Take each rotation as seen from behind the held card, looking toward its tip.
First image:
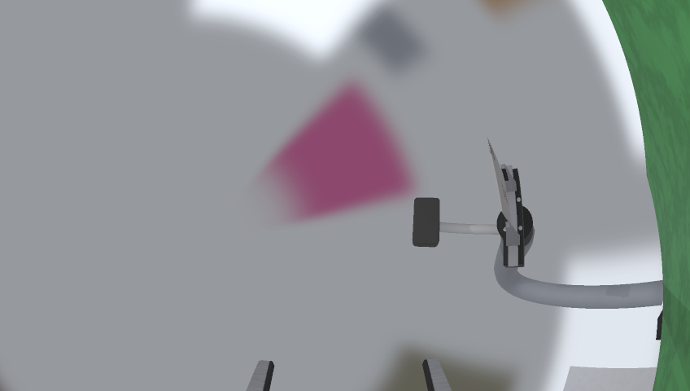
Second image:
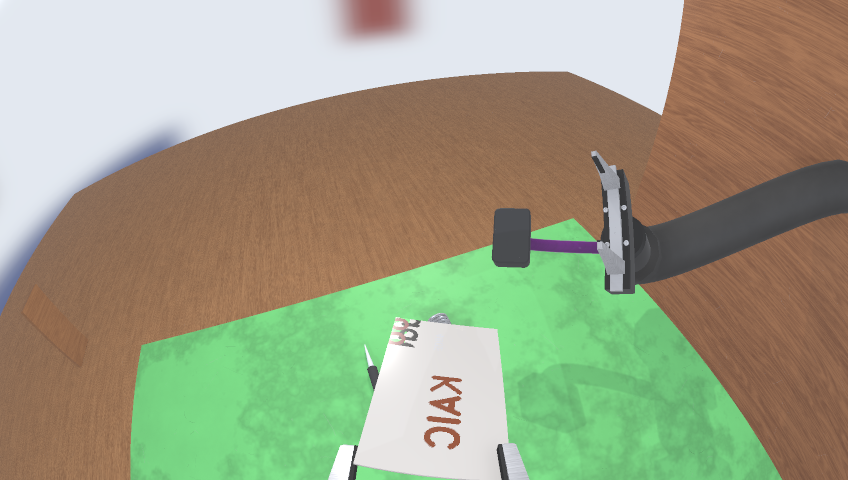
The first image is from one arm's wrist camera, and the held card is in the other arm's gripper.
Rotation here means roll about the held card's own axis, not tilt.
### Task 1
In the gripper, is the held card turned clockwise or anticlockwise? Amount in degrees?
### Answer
5° clockwise
